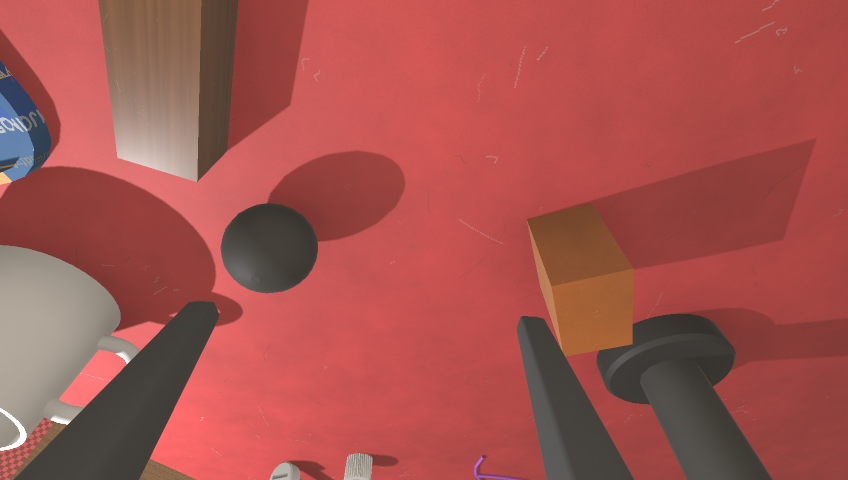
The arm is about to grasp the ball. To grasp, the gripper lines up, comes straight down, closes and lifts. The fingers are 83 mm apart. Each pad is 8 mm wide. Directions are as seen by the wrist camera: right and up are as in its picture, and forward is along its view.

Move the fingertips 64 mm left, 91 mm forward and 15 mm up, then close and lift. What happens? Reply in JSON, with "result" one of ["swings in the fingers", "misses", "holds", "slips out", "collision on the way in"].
{"result": "holds"}

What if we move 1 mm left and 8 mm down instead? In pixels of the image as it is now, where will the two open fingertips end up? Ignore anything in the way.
[212, 338] and [514, 351]

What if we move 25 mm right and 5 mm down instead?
[307, 326] and [606, 340]
